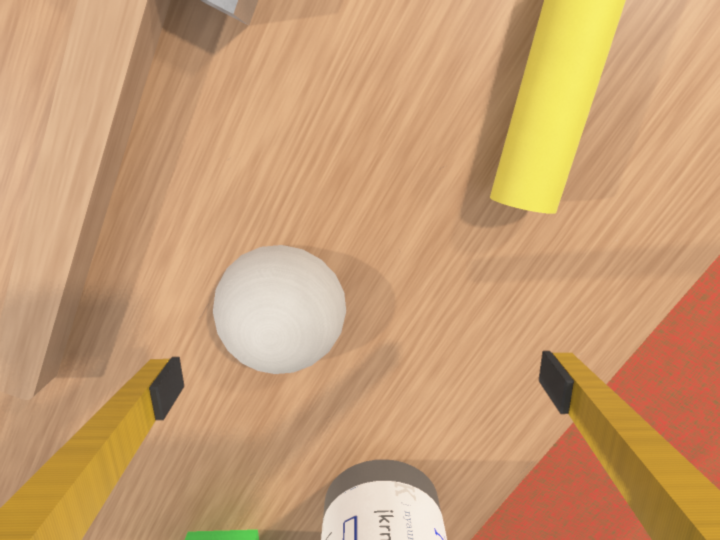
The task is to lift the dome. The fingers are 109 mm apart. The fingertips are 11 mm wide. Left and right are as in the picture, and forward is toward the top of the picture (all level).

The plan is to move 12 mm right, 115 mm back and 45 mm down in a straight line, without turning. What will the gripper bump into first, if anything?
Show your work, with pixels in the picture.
Path of the gripper's tip: (361, 368) to (384, 526)
Height above the table: 74 mm to 30 mm
Nothing is in the way.
Answer: Nothing
